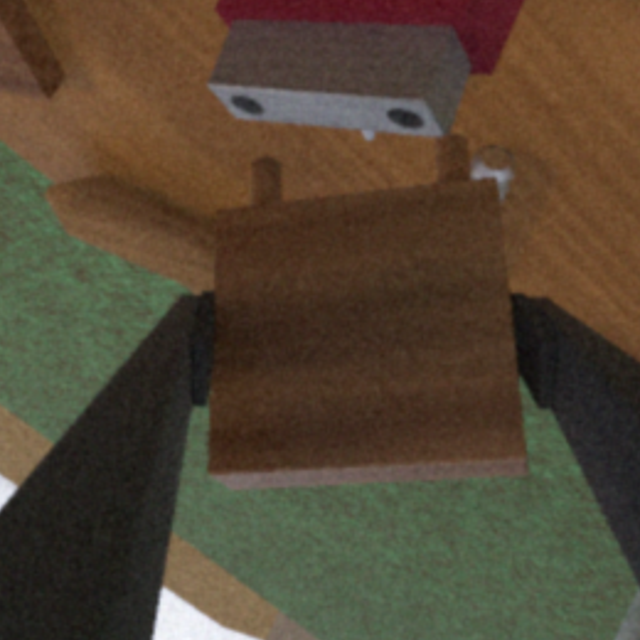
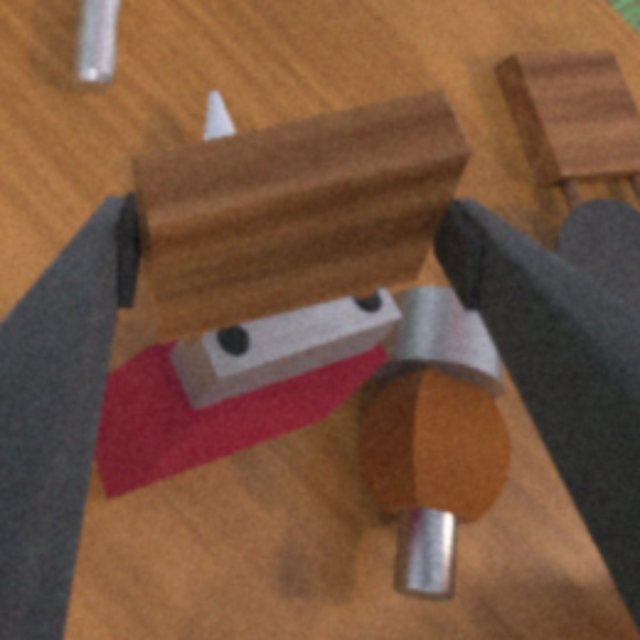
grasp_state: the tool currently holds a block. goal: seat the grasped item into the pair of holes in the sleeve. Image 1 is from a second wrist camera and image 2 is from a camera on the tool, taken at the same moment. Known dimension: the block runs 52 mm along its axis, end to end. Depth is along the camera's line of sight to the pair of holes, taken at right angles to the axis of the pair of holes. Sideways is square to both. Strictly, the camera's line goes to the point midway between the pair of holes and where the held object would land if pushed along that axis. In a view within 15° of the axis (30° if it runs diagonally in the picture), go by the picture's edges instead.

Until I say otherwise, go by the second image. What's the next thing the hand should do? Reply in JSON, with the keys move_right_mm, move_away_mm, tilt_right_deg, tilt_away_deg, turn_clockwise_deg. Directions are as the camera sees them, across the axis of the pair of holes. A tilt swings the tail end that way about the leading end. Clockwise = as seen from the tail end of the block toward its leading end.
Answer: {"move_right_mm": 4.7, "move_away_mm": 6.5, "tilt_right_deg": 11, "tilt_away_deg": 17, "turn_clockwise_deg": -10}

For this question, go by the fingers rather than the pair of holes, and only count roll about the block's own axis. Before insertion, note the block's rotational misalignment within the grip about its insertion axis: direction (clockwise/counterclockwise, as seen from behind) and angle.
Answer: Counterclockwise, 15.0°
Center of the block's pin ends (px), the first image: x=356, y=151
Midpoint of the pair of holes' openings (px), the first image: x=322, y=111
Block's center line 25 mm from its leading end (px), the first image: x=361, y=295
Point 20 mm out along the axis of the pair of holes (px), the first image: x=283, y=219
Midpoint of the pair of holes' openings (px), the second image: x=303, y=318
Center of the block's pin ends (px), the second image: x=276, y=307
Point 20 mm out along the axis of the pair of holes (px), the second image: x=350, y=261
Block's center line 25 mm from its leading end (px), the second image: x=287, y=243
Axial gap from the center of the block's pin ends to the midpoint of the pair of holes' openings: 6.0 mm
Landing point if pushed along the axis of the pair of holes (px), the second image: x=264, y=323
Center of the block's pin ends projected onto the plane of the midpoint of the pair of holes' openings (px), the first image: x=367, y=119

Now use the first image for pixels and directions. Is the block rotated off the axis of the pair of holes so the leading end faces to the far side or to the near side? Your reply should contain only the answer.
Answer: Far side

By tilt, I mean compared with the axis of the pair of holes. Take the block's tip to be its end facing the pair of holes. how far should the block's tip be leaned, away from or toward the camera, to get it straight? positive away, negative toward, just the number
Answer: -9.3°
